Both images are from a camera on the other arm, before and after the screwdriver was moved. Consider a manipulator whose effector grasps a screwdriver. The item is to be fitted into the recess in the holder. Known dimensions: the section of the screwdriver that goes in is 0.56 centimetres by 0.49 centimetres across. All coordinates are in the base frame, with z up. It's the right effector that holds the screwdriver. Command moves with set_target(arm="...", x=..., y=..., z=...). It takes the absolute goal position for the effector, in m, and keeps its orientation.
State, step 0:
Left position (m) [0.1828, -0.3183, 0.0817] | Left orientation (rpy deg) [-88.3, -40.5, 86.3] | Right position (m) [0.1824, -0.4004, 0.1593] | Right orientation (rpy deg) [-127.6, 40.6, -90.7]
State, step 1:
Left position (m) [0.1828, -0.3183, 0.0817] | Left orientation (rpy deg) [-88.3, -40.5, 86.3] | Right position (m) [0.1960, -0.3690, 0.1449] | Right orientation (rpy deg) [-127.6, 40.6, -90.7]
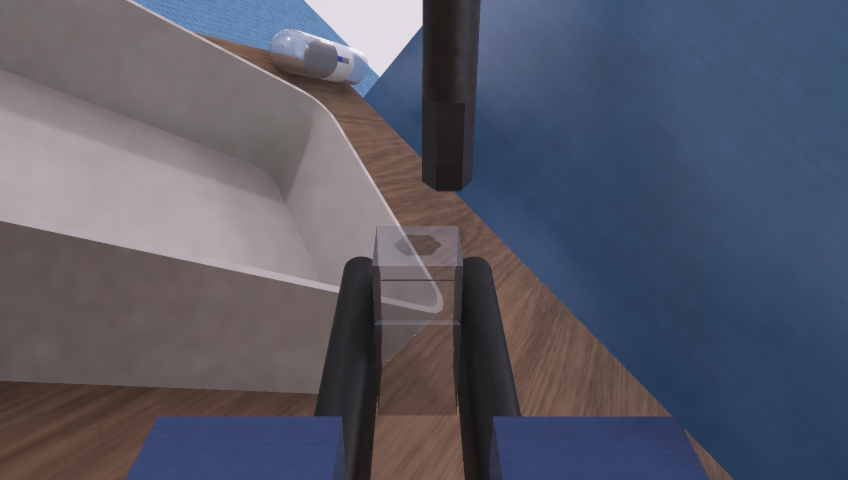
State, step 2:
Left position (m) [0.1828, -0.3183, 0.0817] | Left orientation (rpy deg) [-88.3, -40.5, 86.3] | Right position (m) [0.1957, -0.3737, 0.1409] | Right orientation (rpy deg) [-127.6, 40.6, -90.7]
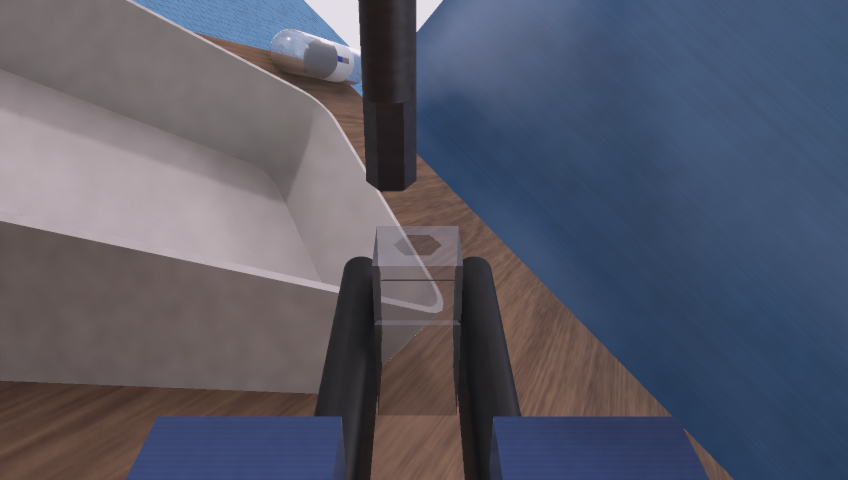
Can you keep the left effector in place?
set_target(arm="left", x=0.1828, y=-0.3183, z=0.0817)
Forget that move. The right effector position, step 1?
[0.1960, -0.3690, 0.1449]
